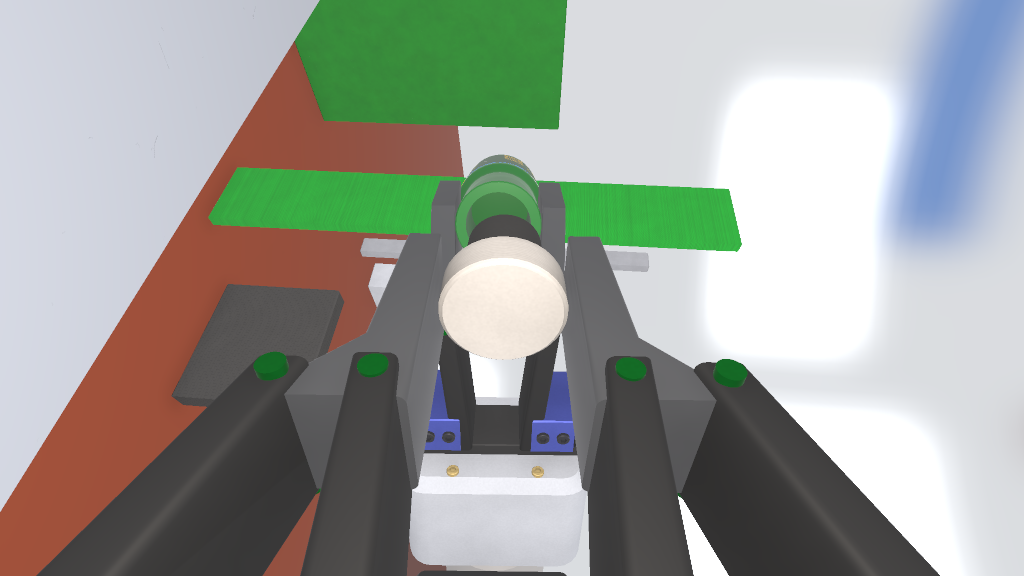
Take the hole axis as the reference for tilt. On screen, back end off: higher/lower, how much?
Lower, 18°

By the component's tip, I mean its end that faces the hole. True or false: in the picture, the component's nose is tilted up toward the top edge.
True

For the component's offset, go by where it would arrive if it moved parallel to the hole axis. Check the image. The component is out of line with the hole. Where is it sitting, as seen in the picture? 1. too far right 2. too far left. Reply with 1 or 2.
1

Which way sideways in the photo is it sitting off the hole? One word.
right

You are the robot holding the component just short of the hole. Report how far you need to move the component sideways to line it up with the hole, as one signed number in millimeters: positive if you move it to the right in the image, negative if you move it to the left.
-2 mm
